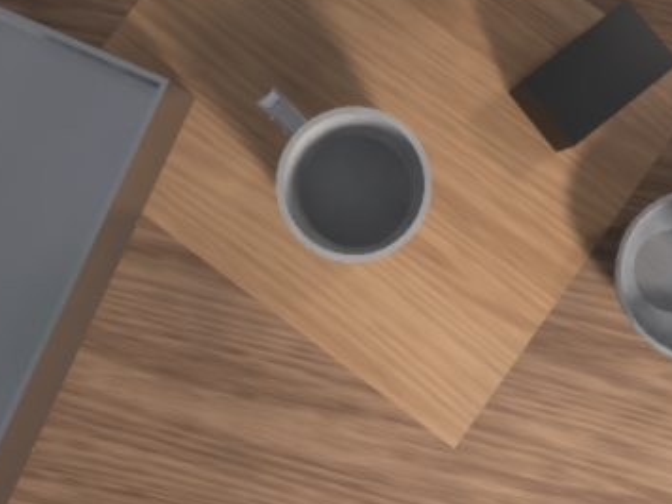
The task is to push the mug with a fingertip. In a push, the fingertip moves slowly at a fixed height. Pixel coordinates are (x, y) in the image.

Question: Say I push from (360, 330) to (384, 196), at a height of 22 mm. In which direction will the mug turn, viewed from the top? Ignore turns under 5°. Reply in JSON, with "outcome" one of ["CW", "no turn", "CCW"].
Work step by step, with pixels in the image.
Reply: In the image, it goes mostly up.
The center of mass is at (347, 180).
The push's line passes right of the center of mass.
Pushing up, right of the center of mass, turns it counterclockwise.
Answer: {"outcome": "CCW"}
